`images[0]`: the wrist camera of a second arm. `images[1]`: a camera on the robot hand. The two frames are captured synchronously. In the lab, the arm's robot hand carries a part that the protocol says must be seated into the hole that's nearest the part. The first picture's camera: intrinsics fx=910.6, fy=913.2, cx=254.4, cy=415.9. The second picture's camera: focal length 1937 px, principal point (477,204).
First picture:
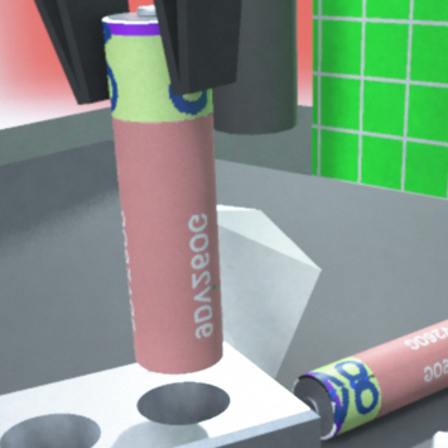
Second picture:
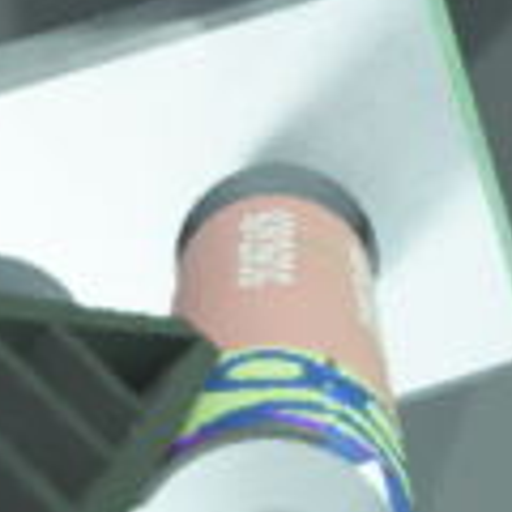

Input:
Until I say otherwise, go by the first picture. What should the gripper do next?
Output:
It's lined up and straight, so guide it straight in.
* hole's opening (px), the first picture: (183,402)
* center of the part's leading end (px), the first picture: (180,357)
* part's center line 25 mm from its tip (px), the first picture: (171,239)
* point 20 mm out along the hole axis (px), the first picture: (177,314)
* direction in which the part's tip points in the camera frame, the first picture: [0.03, 0.88, 0.48]
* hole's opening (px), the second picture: (276,263)
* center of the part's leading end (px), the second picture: (275,290)
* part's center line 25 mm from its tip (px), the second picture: (273,371)
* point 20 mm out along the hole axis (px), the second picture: (275,319)
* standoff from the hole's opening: 10.5 mm
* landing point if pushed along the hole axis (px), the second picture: (275,263)
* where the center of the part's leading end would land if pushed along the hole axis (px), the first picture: (183,402)
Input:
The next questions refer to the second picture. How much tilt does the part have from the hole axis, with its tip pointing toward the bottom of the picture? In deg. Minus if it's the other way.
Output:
0
